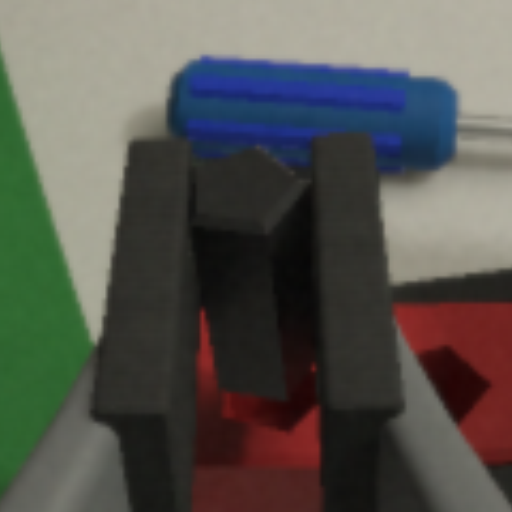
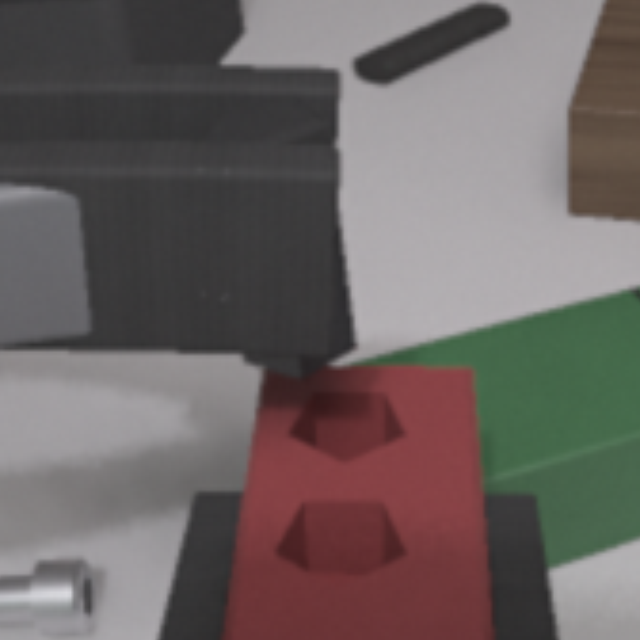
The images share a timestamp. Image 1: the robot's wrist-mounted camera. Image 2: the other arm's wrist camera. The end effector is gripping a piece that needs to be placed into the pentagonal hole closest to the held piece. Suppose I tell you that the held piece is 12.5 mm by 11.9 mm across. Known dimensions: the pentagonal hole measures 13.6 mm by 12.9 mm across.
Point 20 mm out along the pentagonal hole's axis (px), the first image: (263, 266)

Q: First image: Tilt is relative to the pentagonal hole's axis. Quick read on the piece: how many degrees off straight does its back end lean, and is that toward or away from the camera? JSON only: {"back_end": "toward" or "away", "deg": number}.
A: {"back_end": "toward", "deg": 5.0}

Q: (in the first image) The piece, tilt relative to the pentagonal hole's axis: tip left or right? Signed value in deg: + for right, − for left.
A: 1.9

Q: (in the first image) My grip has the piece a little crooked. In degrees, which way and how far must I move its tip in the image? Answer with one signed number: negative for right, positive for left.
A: 1.9°

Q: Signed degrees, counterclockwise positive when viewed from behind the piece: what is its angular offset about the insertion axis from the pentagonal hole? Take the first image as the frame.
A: +5.5

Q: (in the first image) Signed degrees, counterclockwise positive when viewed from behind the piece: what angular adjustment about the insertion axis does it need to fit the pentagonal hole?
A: -5.5
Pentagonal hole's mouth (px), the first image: (272, 389)
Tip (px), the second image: (300, 351)

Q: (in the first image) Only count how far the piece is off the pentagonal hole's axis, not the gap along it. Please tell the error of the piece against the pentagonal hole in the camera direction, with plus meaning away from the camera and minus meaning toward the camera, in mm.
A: -4.8 mm
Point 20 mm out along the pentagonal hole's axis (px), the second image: (342, 273)
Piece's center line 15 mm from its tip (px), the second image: (281, 231)
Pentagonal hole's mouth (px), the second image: (347, 422)
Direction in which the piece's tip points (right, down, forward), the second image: [0.10, 0.76, 0.65]
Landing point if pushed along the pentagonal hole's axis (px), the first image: (270, 420)
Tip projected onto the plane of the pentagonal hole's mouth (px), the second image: (305, 421)
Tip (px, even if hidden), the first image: (265, 362)
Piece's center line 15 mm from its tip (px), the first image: (253, 273)
